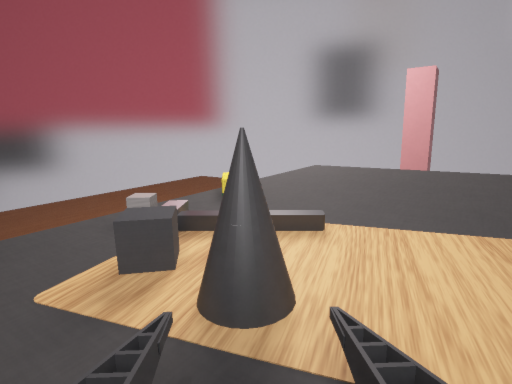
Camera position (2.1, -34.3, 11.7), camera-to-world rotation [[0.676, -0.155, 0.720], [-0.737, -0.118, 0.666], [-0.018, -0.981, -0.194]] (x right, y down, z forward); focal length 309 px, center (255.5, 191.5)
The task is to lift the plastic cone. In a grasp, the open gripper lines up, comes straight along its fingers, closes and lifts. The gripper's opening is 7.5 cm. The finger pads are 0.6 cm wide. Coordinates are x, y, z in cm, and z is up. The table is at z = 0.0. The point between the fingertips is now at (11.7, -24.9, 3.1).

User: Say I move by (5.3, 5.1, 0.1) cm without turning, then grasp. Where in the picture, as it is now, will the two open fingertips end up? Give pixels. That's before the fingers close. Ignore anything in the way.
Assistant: (197, 254) and (302, 251)

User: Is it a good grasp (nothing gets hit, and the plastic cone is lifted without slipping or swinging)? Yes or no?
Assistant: Yes
